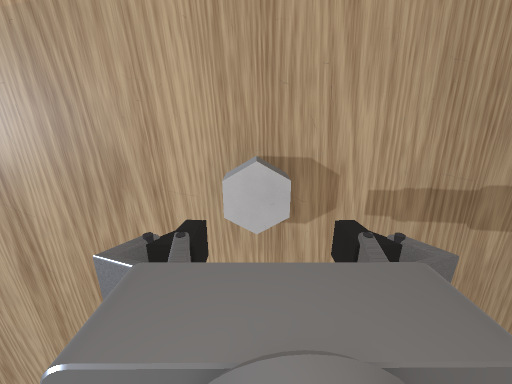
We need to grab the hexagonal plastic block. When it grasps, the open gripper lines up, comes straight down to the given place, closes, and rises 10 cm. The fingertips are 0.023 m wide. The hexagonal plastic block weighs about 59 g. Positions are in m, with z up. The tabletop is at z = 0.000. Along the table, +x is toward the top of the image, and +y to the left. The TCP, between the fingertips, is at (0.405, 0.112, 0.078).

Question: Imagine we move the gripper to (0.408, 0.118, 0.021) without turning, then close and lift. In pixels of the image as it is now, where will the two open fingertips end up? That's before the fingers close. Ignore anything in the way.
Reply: (213, 199) and (302, 199)

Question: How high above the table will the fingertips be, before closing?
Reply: 0.021 m

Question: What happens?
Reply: It's held firmly, and lifts cleanly.
